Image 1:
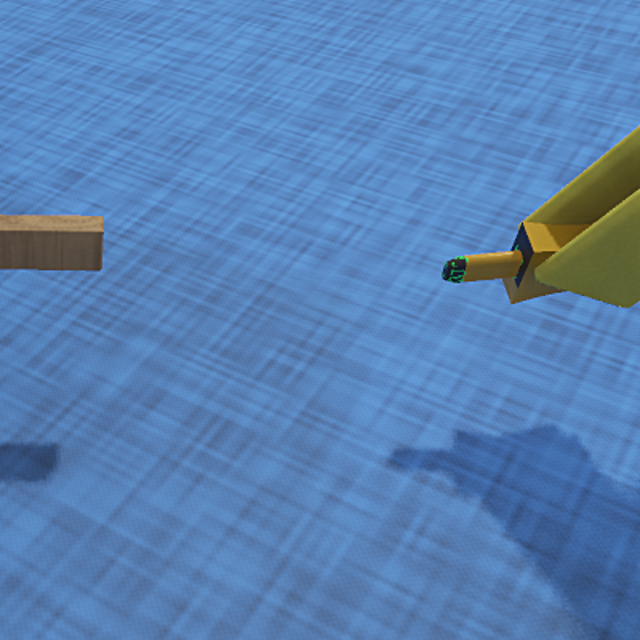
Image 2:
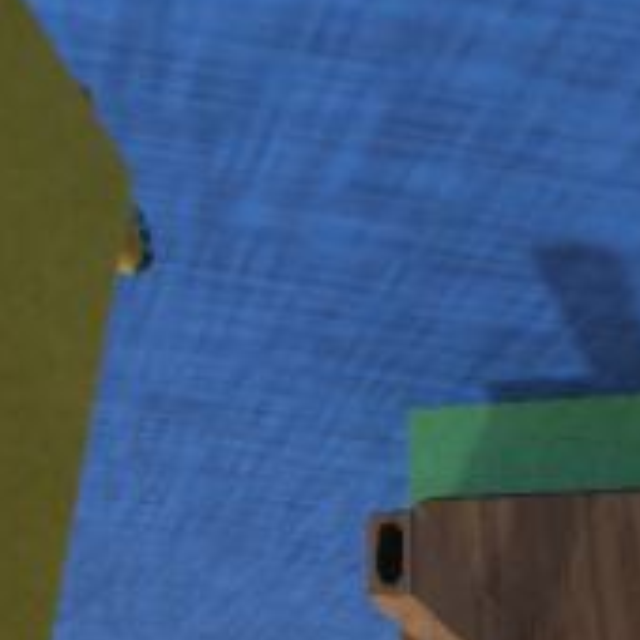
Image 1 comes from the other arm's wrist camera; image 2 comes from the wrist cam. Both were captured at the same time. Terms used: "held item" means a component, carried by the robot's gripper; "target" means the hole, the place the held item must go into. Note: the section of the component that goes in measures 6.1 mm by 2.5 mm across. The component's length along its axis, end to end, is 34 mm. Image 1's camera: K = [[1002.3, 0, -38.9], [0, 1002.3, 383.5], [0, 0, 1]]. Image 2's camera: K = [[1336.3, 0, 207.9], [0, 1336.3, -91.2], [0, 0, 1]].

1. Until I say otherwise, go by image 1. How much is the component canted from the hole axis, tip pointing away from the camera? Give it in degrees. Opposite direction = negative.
1.8
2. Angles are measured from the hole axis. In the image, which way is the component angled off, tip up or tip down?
Tip down
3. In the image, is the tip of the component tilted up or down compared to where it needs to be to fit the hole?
down
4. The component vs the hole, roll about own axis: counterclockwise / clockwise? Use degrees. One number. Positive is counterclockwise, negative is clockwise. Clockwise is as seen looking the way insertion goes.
13.9
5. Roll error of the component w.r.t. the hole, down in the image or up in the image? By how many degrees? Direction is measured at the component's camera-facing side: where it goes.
Down, 13.9 degrees
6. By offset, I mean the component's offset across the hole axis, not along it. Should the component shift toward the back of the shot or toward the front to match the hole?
Toward the front
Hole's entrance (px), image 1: (102, 243)
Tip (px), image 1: (444, 271)
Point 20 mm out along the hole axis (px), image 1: (216, 245)
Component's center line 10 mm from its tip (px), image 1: (504, 265)
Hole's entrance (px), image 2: (390, 553)
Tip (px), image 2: (141, 246)
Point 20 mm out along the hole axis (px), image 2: (327, 491)
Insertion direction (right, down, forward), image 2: [0.39, 0.62, 0.68]
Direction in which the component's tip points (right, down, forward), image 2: [0.44, 0.52, 0.73]
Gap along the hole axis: 60.7 mm
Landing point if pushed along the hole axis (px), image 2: (378, 496)
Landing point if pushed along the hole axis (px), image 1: (101, 265)
